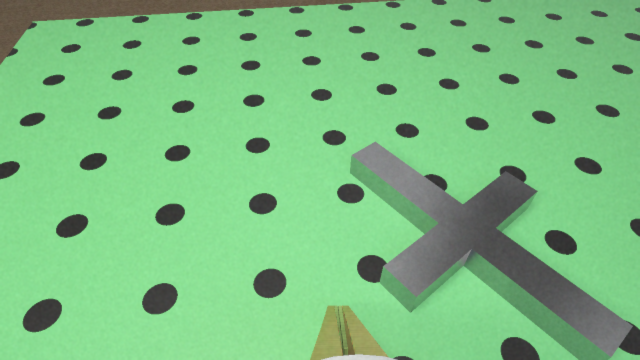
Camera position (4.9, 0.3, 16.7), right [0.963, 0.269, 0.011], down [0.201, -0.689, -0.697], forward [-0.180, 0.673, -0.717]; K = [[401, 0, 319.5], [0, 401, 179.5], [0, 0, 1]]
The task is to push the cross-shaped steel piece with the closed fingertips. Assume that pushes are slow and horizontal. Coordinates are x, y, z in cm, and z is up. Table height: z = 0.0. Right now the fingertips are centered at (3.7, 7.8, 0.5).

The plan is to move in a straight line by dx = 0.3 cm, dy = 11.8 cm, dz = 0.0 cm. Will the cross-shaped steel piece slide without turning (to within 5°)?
No

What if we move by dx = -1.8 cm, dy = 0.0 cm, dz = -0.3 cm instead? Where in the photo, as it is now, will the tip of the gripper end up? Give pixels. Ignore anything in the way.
(297, 311)
